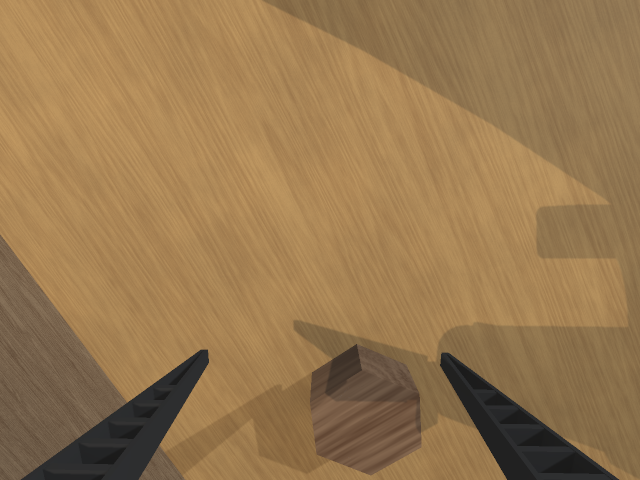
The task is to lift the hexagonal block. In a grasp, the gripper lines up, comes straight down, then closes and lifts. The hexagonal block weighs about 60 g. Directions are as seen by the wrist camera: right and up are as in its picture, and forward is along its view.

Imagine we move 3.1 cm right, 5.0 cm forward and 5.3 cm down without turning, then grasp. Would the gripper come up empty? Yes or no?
No
